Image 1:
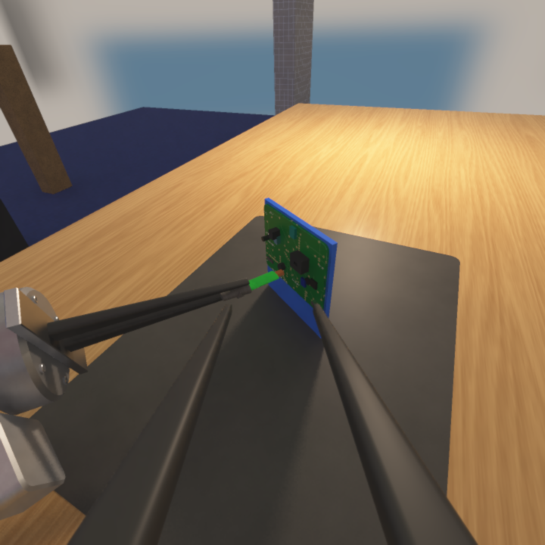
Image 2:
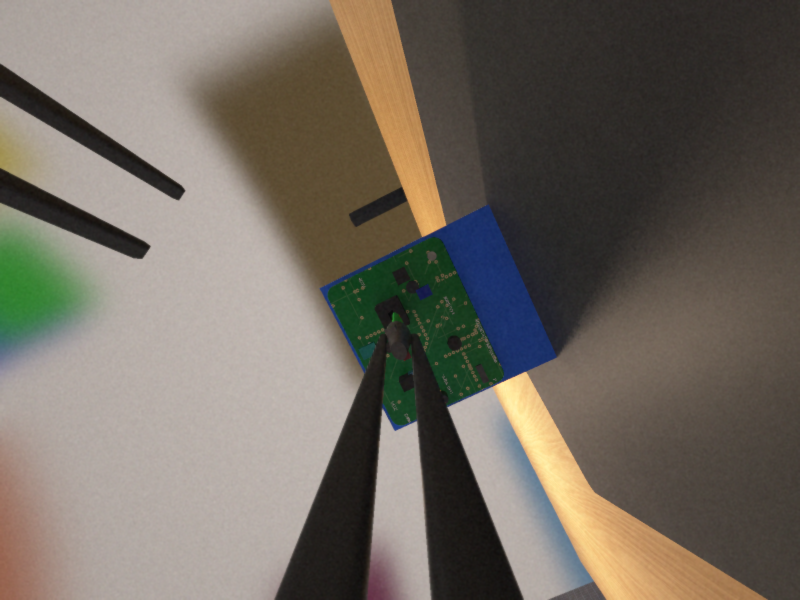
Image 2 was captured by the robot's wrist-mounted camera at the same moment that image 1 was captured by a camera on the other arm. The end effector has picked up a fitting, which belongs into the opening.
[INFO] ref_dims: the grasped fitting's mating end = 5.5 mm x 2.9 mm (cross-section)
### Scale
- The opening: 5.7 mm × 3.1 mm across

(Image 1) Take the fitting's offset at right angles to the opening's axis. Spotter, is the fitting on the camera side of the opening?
No
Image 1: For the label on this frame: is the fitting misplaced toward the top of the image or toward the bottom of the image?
Bottom
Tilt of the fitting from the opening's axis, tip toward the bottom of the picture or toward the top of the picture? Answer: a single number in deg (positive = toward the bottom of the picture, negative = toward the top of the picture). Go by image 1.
-1
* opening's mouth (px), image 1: (295, 263)
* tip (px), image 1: (282, 271)
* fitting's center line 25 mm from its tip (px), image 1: (255, 283)
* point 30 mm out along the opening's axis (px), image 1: (263, 276)
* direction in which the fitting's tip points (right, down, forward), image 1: [0.85, -0.36, 0.40]
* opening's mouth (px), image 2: (392, 315)
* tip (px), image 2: (399, 319)
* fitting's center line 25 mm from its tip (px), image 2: (398, 331)
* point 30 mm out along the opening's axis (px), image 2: (390, 329)
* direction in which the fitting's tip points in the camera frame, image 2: [0.00, -0.14, 0.99]
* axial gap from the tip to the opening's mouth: 12 mm
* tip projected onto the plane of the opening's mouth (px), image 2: (399, 314)
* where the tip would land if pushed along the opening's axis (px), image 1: (294, 266)
